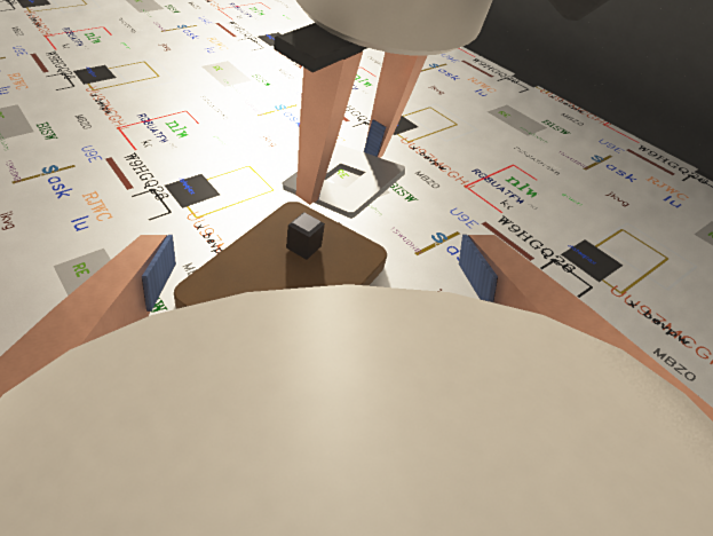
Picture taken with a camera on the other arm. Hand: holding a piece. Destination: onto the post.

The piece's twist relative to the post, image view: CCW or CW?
CW
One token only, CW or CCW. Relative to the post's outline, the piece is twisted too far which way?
CW
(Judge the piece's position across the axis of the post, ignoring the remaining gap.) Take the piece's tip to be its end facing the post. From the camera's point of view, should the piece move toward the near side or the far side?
Toward the far side.
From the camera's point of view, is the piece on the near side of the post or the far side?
The near side.
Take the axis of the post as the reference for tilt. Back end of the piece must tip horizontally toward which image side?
Right
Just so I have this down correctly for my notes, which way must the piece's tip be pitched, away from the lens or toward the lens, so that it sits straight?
Away
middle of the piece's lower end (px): x=343, y=181
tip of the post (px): x=306, y=221
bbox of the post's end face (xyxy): [292, 212, 320, 231]
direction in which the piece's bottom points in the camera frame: [0.11, 0.75, 0.65]
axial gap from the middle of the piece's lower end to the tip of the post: 37.9 mm
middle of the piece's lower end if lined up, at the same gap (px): x=312, y=173
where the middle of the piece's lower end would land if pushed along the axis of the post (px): x=335, y=229
